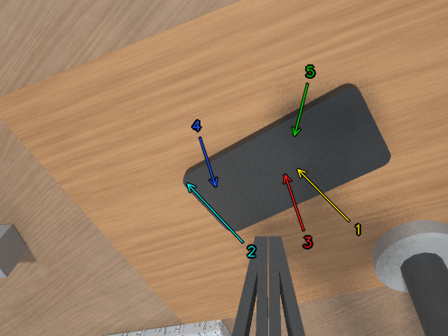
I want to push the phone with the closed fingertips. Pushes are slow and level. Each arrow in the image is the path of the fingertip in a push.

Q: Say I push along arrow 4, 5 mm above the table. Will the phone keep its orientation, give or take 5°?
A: No
